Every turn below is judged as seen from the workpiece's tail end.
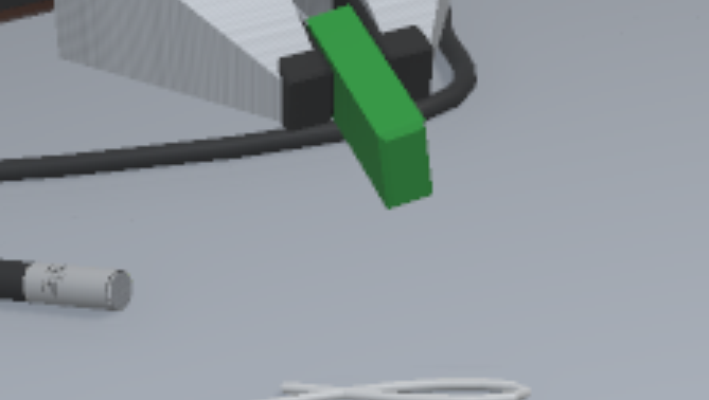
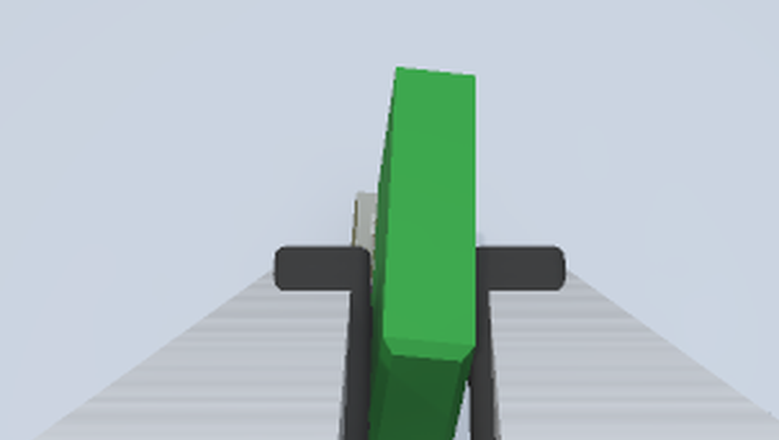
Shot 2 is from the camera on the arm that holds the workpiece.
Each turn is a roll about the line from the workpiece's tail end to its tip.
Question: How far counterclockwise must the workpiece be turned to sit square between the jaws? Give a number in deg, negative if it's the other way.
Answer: 7.1
